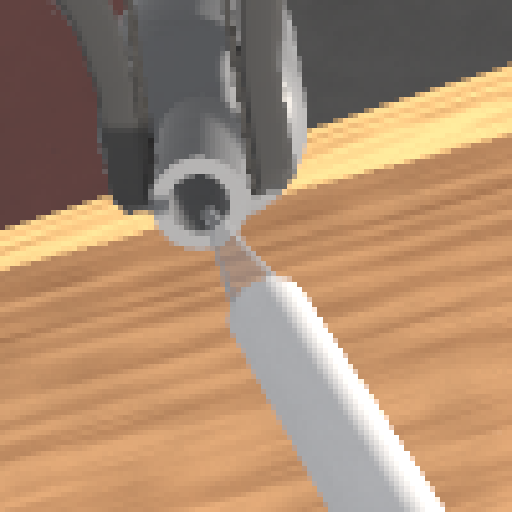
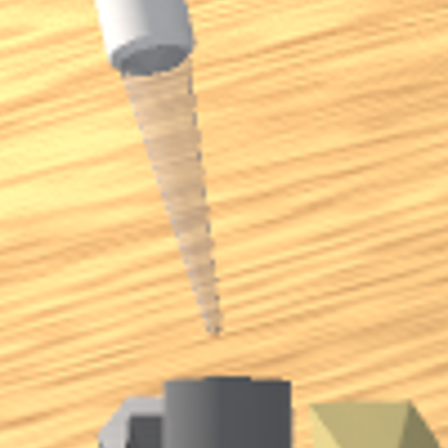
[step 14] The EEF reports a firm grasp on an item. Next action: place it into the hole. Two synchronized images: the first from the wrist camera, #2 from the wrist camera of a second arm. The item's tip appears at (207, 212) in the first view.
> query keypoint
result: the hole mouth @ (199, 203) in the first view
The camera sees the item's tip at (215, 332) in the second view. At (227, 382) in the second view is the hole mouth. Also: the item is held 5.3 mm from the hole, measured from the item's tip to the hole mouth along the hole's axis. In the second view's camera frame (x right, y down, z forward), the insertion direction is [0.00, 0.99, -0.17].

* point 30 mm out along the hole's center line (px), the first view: (196, 280)
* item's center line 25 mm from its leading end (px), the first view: (253, 289)
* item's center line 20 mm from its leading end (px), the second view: (175, 155)
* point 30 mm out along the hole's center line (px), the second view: (227, 102)
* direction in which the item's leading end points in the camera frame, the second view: [0.21, 0.94, -0.27]
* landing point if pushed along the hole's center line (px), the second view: (215, 382)
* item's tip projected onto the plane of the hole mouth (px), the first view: (208, 200)
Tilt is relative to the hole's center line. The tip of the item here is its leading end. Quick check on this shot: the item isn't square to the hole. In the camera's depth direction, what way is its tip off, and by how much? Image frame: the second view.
Toward the camera, 6°
